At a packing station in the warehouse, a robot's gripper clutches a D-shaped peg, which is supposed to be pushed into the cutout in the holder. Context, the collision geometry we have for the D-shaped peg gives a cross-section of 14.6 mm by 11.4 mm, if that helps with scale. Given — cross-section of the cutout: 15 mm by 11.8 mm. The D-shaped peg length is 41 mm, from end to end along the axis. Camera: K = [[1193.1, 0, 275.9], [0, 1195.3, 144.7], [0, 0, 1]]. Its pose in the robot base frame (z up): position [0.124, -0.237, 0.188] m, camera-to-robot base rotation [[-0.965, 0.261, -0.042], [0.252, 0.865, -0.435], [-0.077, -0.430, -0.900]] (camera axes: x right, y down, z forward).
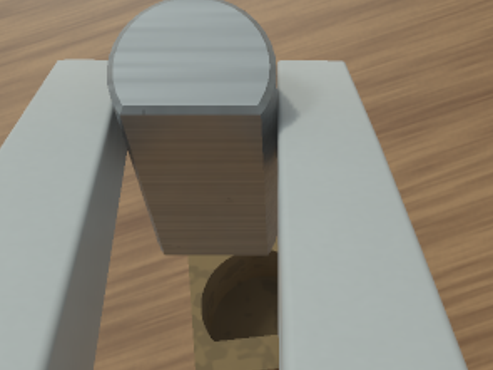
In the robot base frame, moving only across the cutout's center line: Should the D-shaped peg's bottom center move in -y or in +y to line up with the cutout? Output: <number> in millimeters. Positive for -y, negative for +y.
-4.9
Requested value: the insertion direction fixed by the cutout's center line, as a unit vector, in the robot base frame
[0.00, 0.00, -1.00]
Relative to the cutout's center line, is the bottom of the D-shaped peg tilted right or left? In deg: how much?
left, 3°
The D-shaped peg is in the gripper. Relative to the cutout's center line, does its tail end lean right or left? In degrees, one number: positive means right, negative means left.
3
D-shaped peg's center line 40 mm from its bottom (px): (192, 74)
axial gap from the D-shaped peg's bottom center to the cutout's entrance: 17.8 mm
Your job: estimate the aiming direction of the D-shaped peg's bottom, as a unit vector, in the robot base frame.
[0.05, -0.07, -1.00]
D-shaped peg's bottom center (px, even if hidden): (217, 222)
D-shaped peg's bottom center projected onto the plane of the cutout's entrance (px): (233, 273)
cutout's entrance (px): (258, 303)
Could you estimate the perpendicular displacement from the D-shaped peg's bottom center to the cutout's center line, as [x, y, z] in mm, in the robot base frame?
[-2.1, 4.9, 0.0]
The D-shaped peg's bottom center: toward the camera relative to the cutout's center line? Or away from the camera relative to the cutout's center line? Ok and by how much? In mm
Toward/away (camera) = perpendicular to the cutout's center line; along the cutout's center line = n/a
away, 5.0 mm
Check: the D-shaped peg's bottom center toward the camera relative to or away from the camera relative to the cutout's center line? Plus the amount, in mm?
away, 5.0 mm
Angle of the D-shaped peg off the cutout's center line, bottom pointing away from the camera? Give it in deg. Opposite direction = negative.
4
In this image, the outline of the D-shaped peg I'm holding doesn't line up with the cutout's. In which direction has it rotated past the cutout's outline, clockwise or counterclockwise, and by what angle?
Clockwise, 6°.
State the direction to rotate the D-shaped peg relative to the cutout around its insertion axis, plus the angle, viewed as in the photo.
counterclockwise, 6°
